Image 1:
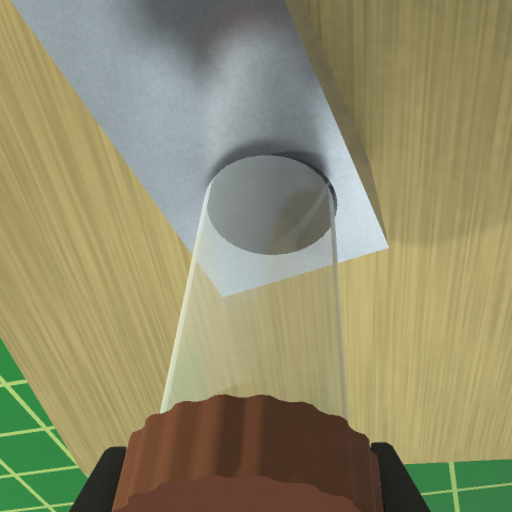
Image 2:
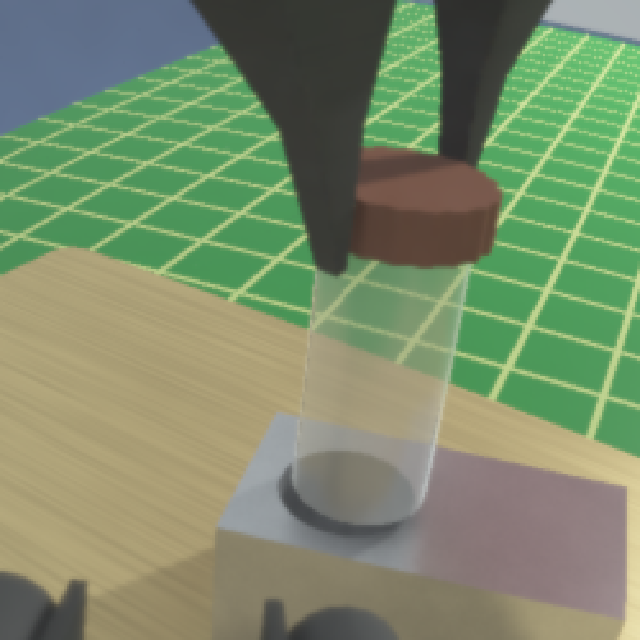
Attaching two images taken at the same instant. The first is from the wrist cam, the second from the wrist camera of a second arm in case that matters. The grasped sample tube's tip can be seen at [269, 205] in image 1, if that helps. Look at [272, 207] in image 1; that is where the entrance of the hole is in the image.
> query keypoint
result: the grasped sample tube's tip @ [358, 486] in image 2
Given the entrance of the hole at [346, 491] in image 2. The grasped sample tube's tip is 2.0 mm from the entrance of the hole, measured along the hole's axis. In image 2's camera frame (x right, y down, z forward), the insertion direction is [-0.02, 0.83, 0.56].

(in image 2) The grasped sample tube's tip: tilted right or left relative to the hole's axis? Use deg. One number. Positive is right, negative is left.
-1
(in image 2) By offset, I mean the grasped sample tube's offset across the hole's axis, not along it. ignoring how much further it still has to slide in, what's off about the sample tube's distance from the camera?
it's too close
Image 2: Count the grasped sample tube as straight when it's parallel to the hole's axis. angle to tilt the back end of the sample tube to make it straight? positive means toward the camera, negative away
+2°
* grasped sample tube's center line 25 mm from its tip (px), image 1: [263, 292]
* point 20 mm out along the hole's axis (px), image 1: [272, 273]
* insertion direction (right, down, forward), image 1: [0.00, -0.62, 0.79]
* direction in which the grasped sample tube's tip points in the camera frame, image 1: [0.03, -0.61, 0.79]
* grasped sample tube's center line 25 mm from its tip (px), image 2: [375, 383]
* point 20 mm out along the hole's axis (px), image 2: [356, 411]
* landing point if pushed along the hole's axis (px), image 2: [357, 494]
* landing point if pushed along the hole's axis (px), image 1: [269, 200]
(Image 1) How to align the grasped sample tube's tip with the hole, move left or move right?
right
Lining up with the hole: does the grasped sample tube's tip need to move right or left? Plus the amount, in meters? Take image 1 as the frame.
0.0007 m right
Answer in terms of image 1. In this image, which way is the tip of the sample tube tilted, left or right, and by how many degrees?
Right, 2 degrees
